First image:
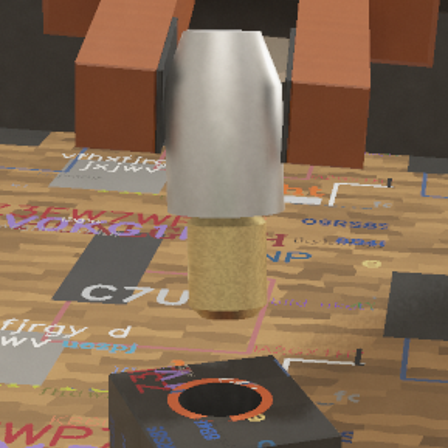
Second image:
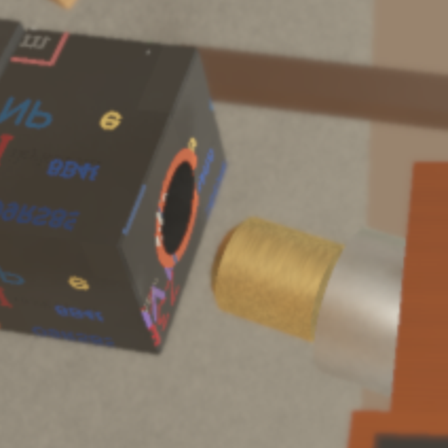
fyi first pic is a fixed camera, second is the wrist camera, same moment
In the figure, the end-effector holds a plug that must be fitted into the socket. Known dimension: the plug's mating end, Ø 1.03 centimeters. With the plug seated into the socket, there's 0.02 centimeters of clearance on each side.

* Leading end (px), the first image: (228, 315)
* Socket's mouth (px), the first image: (220, 399)
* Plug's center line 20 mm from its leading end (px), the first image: (225, 164)
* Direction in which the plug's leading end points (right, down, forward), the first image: [-0.01, 0.99, 0.17]
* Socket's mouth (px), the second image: (178, 207)
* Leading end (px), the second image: (227, 259)
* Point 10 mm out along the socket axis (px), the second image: (262, 219)
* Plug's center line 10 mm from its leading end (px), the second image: (311, 287)
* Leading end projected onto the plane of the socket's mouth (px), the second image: (151, 248)
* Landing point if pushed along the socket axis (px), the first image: (227, 374)
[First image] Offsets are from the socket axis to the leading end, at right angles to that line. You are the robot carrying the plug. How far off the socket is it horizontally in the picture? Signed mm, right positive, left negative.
+0.9 mm
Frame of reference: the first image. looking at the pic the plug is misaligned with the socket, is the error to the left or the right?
to the right
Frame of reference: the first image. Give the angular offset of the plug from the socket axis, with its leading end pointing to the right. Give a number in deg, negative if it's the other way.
2
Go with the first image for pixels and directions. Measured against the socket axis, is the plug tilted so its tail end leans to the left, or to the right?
Left
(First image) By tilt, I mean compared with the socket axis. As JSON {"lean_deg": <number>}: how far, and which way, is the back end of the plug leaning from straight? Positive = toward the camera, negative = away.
{"lean_deg": -11}
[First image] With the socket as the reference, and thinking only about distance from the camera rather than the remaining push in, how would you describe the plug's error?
Further from the camera than the target
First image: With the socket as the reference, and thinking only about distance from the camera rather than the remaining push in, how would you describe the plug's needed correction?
Closer to the camera
